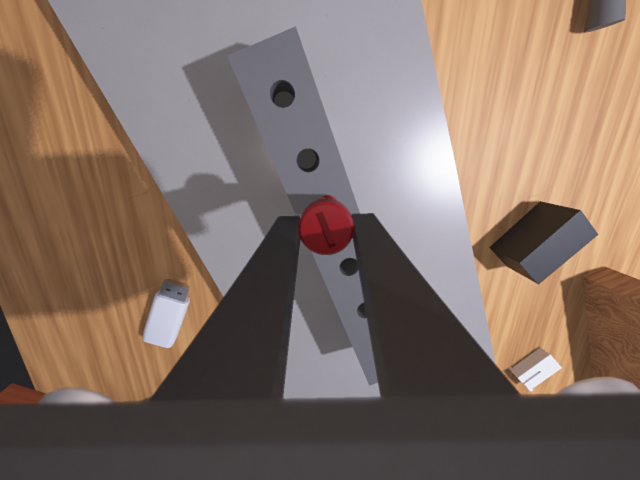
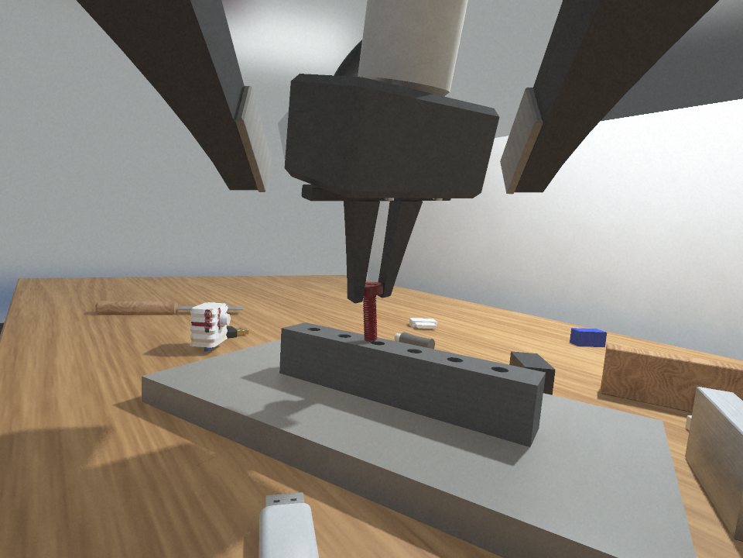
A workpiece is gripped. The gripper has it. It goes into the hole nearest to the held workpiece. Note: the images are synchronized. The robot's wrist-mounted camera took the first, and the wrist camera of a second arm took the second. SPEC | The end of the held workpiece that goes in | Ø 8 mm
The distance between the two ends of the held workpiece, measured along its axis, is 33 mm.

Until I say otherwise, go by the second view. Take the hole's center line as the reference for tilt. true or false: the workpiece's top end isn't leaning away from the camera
true

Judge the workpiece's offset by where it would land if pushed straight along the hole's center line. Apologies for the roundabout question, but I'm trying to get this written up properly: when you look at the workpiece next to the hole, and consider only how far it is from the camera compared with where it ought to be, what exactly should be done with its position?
Move it closer to the camera

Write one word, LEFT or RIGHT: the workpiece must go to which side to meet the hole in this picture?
RIGHT

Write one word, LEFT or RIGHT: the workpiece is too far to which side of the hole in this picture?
LEFT

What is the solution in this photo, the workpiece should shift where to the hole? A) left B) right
B

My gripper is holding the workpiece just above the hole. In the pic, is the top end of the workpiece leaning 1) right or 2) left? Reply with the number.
2

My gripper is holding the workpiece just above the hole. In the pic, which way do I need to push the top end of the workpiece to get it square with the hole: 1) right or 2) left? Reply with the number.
1
